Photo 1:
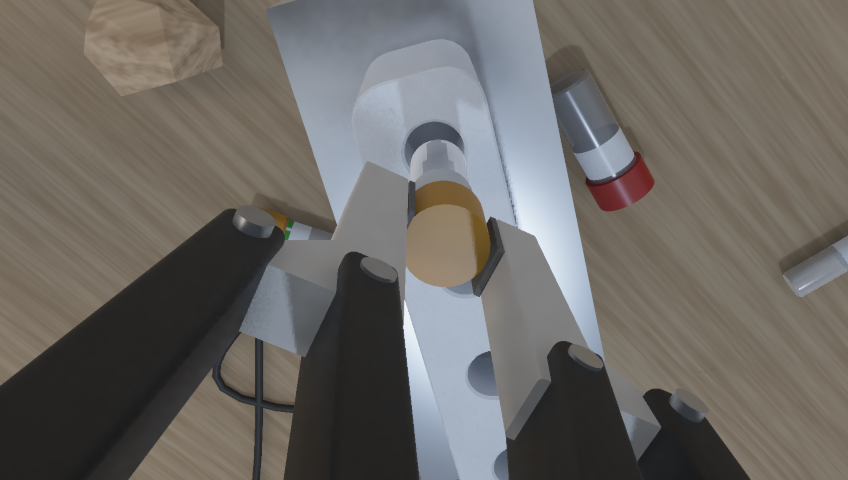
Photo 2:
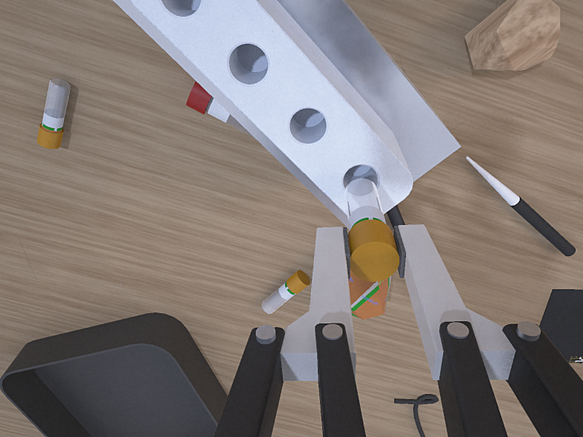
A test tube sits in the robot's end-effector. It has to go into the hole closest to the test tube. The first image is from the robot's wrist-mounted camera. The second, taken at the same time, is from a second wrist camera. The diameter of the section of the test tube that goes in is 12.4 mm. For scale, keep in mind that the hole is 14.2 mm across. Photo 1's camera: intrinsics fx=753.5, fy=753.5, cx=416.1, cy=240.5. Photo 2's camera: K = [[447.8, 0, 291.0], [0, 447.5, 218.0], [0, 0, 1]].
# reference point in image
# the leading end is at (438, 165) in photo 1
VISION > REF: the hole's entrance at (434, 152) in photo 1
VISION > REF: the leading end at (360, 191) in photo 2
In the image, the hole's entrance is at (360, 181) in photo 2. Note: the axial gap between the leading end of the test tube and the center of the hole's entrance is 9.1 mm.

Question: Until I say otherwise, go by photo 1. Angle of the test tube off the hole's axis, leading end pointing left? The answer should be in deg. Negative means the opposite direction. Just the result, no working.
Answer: 0

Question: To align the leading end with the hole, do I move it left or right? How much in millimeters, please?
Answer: left, 1 mm

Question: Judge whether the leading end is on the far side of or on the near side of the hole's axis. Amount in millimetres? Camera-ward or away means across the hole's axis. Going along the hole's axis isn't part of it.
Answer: far side, 1 mm
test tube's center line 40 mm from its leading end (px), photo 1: (444, 232)
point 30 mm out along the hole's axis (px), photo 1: (437, 193)
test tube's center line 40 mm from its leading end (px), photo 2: (372, 250)
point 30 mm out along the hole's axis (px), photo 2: (368, 219)
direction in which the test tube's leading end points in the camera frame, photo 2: [0.04, -0.51, 0.86]
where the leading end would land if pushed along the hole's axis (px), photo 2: (358, 181)
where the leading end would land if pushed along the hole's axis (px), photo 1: (437, 154)
